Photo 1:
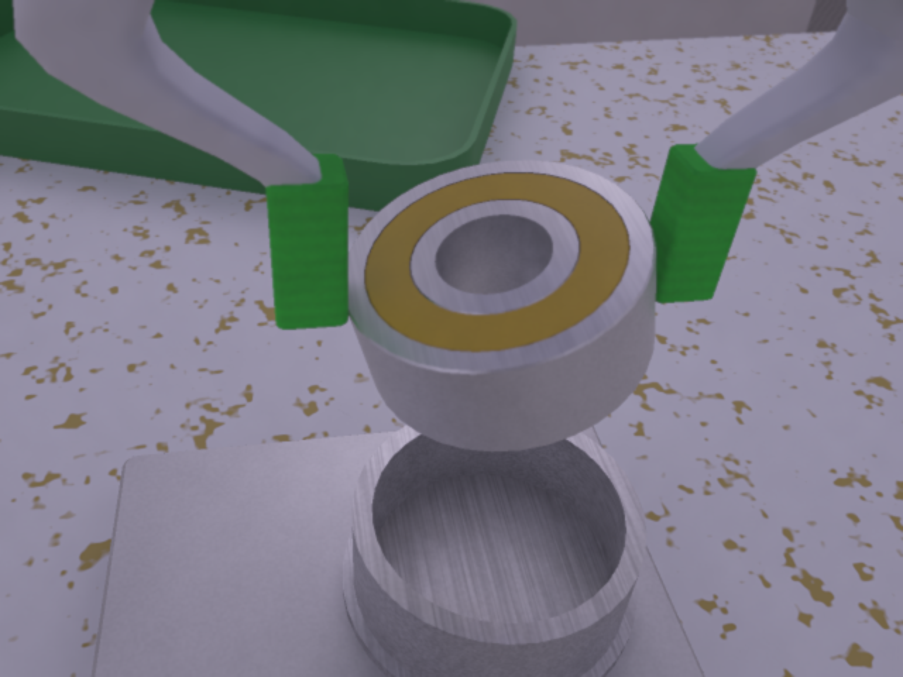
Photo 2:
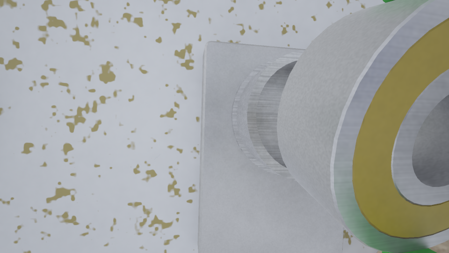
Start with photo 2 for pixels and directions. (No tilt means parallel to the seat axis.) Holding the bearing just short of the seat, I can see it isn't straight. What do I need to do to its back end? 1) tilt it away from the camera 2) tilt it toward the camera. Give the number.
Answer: 2

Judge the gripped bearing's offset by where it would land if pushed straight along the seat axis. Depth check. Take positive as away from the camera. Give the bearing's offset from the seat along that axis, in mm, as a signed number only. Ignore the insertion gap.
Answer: -7

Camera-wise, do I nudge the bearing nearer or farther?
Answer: farther

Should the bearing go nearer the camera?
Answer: No

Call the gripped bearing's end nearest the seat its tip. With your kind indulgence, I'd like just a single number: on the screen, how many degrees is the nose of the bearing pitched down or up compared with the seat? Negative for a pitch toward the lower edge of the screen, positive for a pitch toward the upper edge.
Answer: +15°

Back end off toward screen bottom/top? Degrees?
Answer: Toward screen bottom, 15°
